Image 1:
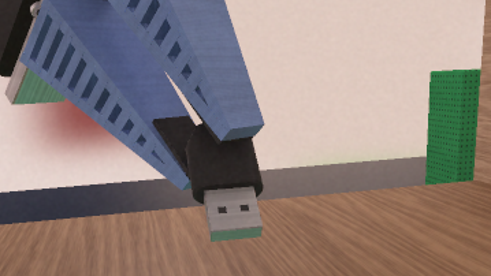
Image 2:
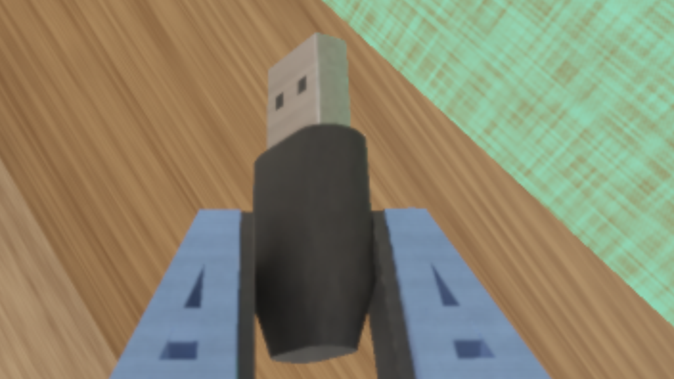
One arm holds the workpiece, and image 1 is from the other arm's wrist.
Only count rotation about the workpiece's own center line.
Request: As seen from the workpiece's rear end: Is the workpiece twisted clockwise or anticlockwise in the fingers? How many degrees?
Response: Clockwise, 29 deg
